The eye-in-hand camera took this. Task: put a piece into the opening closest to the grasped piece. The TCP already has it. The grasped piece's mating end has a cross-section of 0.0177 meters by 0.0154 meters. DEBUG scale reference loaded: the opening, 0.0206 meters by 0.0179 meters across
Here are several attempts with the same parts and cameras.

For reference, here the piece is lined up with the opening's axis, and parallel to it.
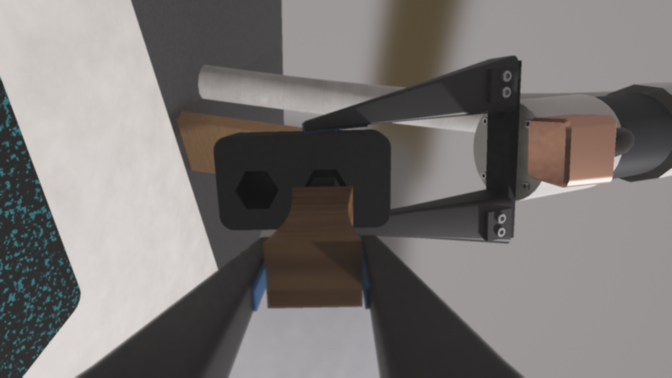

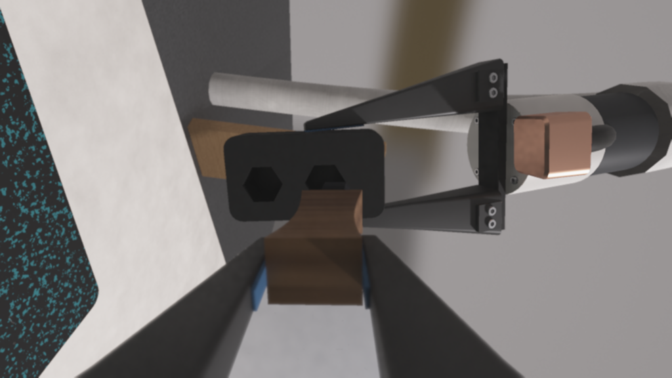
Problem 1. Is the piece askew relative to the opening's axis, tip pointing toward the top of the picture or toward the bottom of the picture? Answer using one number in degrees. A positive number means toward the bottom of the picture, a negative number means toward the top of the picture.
1
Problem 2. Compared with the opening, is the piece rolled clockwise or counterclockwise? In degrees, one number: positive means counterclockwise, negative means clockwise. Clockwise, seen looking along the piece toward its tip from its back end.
-1
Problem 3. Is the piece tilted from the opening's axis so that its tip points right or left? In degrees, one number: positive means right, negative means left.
2
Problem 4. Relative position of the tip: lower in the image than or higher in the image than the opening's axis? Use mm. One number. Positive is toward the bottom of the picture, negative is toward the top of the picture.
1.6
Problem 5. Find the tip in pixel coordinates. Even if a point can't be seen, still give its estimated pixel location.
[336, 199]
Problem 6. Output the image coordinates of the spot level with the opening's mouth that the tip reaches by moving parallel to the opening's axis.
[337, 185]
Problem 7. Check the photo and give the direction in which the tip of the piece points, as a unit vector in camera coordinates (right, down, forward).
[0.07, -0.19, 0.98]

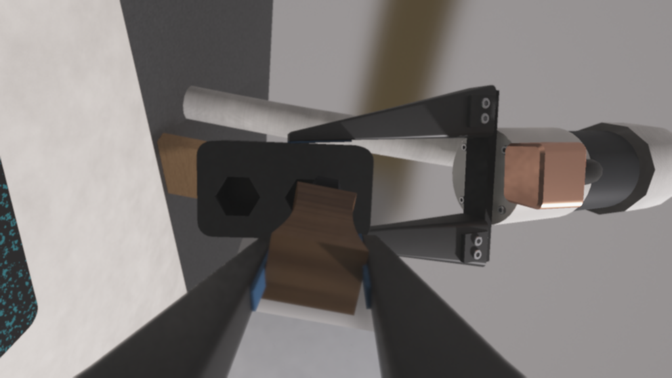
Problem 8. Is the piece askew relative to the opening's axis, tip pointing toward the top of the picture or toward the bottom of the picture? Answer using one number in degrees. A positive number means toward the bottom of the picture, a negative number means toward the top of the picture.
-5
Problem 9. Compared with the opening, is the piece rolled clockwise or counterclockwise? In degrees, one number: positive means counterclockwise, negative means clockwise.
-9
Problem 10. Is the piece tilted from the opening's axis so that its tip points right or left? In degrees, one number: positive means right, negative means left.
3
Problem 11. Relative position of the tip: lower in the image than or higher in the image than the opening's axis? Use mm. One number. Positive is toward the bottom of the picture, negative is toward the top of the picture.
-3.7
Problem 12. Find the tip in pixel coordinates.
[325, 194]
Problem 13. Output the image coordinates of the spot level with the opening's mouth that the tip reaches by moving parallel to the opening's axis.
[324, 190]
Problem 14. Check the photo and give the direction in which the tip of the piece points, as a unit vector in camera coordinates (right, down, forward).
[0.00, -0.23, 0.97]

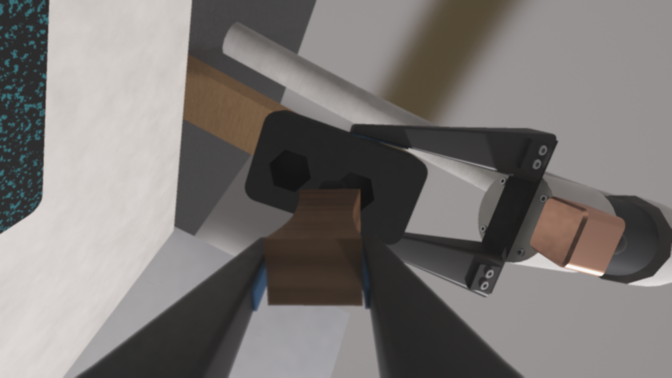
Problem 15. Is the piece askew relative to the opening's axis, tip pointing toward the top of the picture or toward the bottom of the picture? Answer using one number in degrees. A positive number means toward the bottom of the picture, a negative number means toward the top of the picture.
2
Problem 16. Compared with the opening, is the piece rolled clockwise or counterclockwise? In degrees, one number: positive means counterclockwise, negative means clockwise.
21
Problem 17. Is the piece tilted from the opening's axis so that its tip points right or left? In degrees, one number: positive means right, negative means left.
3
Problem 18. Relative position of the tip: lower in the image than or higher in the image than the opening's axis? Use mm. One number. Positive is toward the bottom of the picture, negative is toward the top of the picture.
-1.6
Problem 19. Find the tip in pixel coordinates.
[333, 198]
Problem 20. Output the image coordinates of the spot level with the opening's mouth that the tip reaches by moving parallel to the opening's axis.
[334, 189]
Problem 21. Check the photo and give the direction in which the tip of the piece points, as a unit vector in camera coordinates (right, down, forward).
[0.05, -0.20, 0.98]

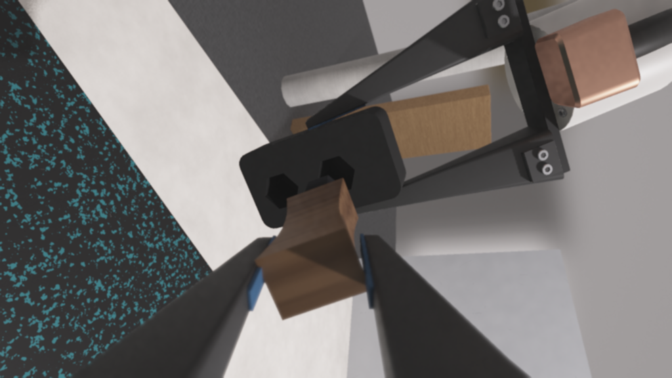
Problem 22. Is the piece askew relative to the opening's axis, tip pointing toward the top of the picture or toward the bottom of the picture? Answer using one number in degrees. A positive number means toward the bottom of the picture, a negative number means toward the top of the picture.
6
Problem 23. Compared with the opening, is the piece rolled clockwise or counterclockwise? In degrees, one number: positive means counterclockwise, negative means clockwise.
1
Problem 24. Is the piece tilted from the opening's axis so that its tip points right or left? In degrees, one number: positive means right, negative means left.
-15
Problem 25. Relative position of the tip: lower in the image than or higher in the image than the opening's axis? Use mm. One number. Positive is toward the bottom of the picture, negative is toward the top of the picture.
0.1
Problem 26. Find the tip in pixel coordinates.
[324, 194]
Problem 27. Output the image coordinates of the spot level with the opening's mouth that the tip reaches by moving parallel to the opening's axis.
[340, 176]
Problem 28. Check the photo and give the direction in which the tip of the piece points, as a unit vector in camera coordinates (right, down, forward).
[0.00, -0.23, 0.97]

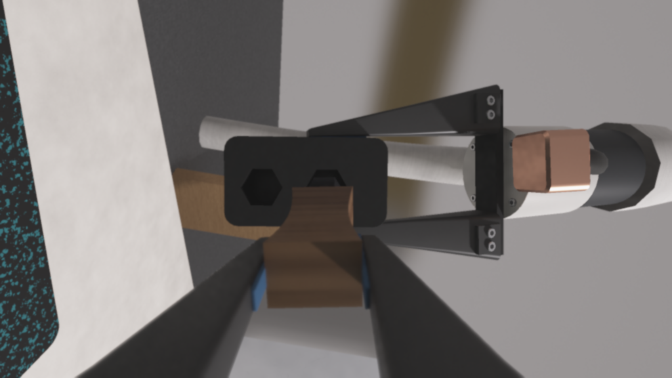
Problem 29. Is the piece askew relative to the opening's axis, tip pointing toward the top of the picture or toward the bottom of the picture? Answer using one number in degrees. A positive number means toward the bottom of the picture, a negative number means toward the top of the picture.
-10
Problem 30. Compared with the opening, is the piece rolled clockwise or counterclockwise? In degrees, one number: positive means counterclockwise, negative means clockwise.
2
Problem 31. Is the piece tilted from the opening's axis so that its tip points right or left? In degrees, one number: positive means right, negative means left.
1
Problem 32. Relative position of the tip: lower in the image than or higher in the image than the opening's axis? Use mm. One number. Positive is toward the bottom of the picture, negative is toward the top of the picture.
1.6
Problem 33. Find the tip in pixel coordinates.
[324, 194]
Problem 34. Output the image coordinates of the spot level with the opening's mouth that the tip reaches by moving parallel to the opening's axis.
[325, 191]
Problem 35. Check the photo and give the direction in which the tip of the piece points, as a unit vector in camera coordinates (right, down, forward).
[0.00, -0.23, 0.97]

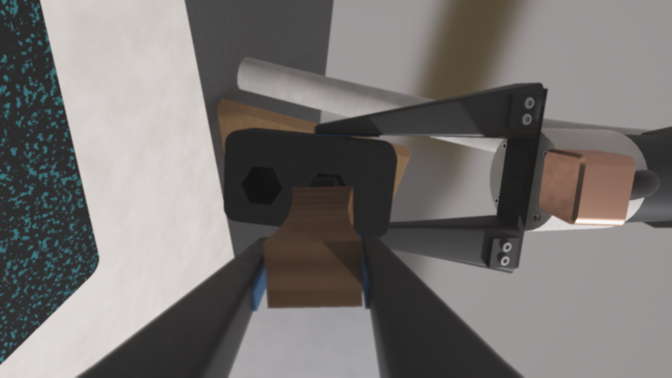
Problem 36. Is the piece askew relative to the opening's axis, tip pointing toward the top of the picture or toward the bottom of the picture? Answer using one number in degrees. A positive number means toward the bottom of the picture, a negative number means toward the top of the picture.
-1
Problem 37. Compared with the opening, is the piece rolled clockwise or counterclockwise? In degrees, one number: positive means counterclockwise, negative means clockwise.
6
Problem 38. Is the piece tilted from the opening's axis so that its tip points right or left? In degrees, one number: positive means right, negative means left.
-6
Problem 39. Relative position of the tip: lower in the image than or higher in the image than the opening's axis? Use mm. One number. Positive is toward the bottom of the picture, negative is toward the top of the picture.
-2.3
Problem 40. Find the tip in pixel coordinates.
[324, 194]
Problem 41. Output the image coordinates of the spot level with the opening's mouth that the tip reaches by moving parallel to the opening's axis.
[328, 188]
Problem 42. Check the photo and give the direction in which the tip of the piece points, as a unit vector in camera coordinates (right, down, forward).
[0.00, -0.23, 0.97]

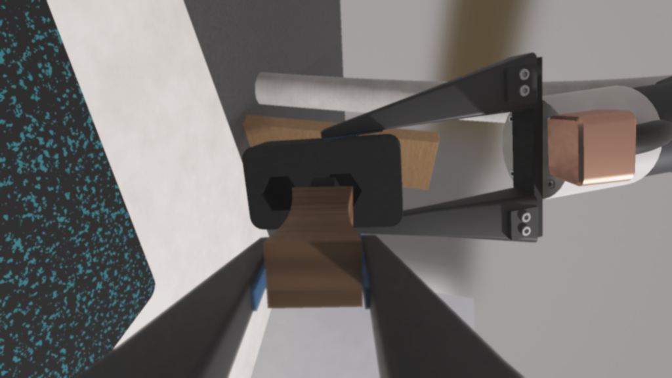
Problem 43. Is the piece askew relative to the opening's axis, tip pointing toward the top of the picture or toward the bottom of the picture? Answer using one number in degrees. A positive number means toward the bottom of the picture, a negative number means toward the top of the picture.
1
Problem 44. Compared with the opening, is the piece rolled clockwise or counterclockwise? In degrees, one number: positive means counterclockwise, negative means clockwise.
-3
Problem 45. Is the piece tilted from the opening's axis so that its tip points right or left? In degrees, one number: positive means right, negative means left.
-9
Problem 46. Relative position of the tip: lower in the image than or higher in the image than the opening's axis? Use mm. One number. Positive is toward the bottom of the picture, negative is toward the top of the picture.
-4.9
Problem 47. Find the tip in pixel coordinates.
[324, 194]
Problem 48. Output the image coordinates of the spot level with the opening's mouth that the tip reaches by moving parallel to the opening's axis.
[334, 181]
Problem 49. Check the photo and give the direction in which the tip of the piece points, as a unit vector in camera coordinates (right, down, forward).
[0.00, -0.23, 0.97]
